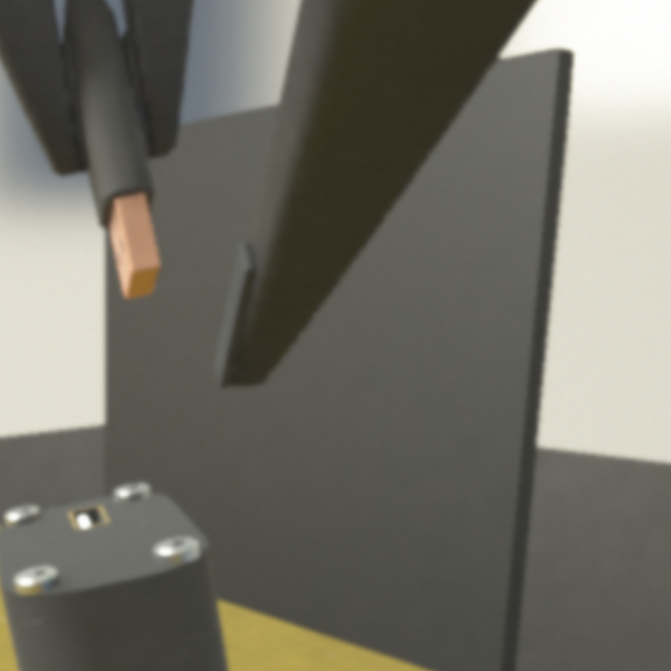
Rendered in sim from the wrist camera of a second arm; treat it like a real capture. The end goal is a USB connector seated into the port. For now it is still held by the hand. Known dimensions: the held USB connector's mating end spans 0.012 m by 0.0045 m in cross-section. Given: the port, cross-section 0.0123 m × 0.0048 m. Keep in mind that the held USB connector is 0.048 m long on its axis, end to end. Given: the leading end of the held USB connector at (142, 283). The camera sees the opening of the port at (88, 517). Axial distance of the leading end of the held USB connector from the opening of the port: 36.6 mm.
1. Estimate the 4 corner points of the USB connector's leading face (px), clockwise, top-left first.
(131, 272), (160, 266), (152, 294), (125, 299)
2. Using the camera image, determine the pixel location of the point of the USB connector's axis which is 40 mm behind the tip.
(90, 48)
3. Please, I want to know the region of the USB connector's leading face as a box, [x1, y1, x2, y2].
[125, 266, 160, 299]
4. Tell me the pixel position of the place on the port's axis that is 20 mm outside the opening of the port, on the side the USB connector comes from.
(66, 402)
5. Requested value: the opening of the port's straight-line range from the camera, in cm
17.7 cm
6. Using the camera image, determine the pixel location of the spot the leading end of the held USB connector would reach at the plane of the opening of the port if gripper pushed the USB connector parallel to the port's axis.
(181, 507)
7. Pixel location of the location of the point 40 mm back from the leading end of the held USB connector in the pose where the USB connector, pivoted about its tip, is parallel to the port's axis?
(94, 8)
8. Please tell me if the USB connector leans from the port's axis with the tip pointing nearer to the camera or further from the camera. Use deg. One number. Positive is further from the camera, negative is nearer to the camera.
-21
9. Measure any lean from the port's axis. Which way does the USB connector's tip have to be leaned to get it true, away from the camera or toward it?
Away
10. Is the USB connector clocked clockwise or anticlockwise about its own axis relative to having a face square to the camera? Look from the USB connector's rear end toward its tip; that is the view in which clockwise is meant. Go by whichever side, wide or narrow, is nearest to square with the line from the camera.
Anticlockwise
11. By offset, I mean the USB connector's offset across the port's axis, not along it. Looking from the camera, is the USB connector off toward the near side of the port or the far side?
Near side
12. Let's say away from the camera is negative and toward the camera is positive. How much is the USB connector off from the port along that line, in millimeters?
+5 mm
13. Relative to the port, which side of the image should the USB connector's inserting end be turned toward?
Left
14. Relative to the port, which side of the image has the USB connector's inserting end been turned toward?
Right
